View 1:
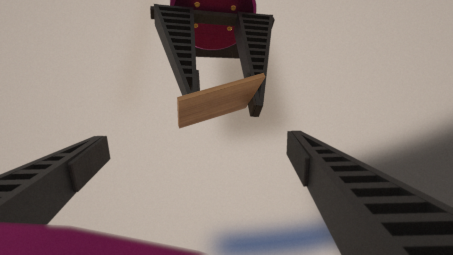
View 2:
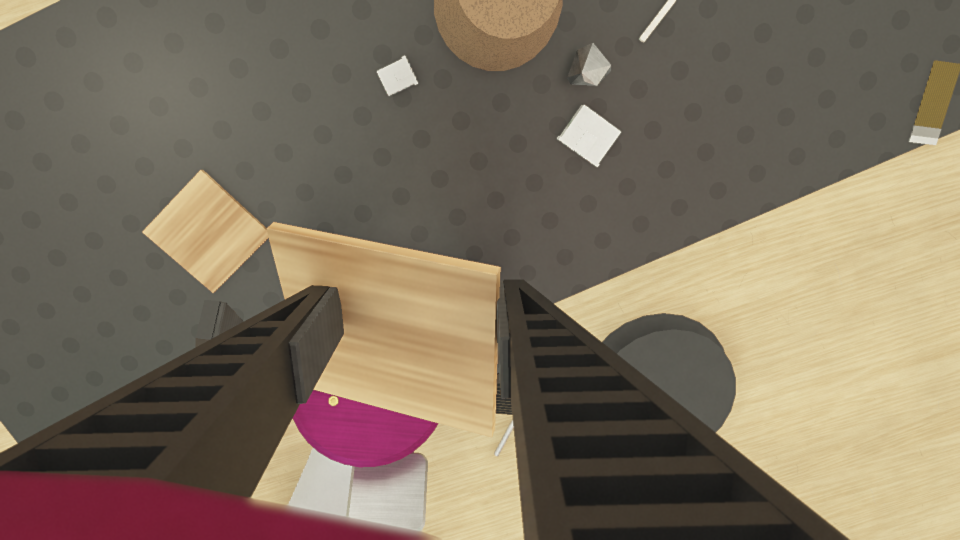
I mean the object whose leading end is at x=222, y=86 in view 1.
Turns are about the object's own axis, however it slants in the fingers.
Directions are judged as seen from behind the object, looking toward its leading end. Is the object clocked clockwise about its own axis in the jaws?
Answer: yes
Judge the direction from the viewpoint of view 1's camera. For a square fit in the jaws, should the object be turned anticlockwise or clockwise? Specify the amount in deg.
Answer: clockwise, 18 degrees
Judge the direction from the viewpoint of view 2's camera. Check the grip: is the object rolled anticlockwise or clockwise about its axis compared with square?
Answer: clockwise
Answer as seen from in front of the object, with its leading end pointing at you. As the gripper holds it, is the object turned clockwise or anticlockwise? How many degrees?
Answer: anticlockwise, 18 degrees
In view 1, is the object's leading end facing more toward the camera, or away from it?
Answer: toward
